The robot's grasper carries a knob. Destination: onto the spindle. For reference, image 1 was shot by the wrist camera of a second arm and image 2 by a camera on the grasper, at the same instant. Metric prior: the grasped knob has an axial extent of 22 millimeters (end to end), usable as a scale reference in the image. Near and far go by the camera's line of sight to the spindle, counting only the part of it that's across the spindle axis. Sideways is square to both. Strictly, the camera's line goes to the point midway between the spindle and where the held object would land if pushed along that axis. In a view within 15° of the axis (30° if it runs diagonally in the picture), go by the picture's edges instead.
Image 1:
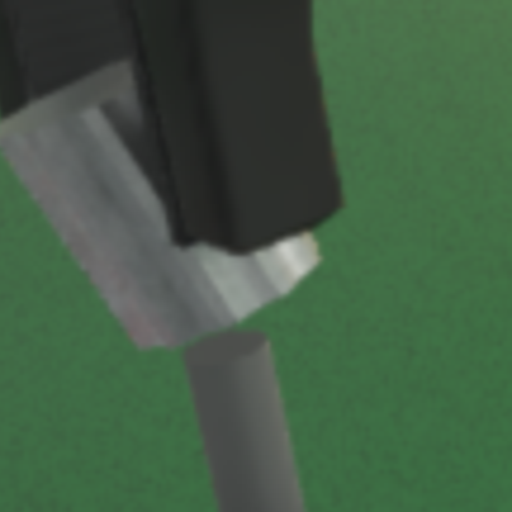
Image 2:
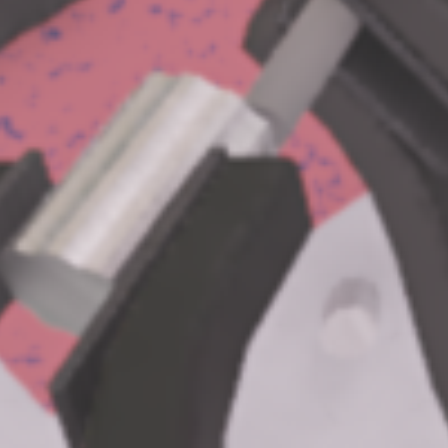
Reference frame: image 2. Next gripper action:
Tilt the knob's back end 18° to the near side, pivoting on its leading end. Move the knob 5 mm right. Then slide it straight on.
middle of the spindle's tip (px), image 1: (225, 346)
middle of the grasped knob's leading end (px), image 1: (230, 295)
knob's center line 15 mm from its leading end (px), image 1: (140, 159)
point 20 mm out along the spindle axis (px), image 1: (180, 142)
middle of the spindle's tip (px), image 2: (257, 130)
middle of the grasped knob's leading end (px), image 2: (206, 123)
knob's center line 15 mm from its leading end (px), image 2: (119, 238)
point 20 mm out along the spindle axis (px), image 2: (174, 256)
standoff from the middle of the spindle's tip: 3 mm
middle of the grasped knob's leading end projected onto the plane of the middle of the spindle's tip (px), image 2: (217, 107)
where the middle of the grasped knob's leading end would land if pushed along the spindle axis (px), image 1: (235, 321)
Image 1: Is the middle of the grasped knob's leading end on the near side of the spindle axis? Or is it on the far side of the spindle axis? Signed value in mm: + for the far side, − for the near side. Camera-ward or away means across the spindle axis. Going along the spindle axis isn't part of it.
5
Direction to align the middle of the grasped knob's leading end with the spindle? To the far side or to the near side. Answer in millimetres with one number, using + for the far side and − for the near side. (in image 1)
-5
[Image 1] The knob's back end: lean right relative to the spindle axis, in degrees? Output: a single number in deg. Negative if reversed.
-17
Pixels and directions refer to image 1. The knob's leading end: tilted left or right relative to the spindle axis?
right
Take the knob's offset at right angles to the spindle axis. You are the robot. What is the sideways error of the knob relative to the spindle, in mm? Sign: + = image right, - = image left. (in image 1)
+1 mm
